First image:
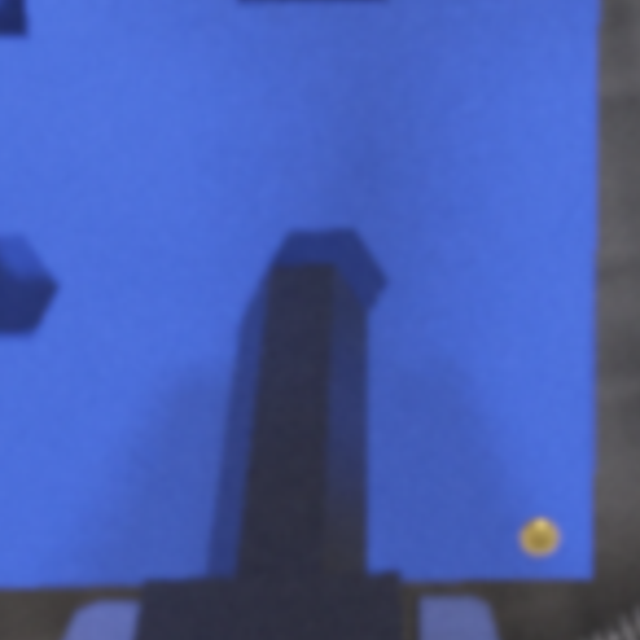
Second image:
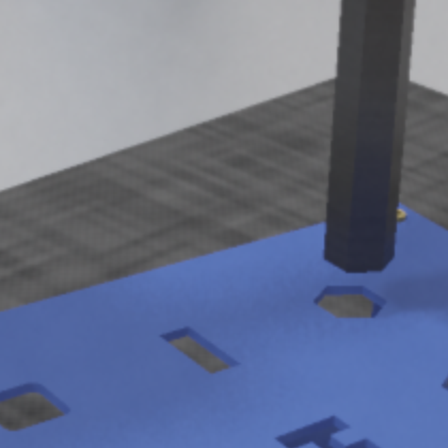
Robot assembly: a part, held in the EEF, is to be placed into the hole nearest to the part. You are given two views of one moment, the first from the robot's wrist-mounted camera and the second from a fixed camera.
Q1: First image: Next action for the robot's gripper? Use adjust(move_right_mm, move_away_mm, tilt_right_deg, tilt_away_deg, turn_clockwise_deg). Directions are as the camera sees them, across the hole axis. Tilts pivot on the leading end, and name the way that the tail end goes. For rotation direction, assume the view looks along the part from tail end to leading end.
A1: adjust(1.4, 0.1, -2, 0, 0)

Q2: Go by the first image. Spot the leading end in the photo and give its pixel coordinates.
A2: (304, 314)

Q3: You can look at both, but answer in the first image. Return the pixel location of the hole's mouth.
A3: (323, 282)

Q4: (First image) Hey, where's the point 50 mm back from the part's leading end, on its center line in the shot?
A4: (286, 582)

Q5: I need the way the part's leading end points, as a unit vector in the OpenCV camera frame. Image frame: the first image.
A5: [-0.04, -0.39, 0.92]

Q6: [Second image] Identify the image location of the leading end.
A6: (358, 259)

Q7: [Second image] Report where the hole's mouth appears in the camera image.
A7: (350, 301)

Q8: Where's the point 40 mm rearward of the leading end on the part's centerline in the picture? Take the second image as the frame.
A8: (376, 32)

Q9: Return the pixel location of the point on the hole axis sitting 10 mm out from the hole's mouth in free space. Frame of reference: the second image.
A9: (355, 249)

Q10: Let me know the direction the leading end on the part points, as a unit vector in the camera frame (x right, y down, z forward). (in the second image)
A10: [-0.11, 0.92, 0.37]

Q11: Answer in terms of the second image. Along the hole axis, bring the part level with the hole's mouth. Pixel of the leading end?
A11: (353, 305)

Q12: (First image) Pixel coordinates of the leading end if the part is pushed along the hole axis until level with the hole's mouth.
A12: (310, 279)
